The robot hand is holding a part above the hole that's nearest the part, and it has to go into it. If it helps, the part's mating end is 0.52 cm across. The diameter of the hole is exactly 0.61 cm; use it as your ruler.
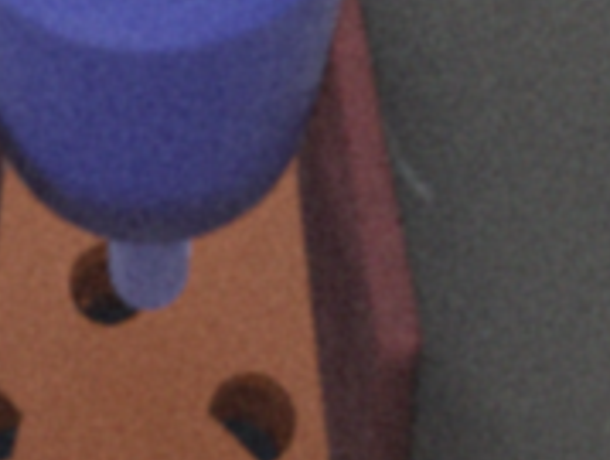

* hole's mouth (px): [109, 282]
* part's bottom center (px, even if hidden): [150, 271]
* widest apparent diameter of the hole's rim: 86 px
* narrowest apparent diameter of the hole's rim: 82 px
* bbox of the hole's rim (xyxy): [68, 240, 150, 326]
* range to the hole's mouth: 13.1 cm
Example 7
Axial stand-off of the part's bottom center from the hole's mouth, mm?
Hard to tell when looking along the axis: about 4 to 18 mm. A look from the side would help.
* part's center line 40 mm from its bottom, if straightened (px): [150, 78]
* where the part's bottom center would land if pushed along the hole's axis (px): [150, 305]
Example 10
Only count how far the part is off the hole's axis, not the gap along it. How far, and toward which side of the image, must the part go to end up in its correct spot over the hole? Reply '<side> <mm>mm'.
left 3.0mm
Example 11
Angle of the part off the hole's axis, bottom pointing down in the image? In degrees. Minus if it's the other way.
0.0
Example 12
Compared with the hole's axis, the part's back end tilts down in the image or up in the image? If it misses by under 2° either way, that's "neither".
neither
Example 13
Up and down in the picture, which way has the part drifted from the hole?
Down
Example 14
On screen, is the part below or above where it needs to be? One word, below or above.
below
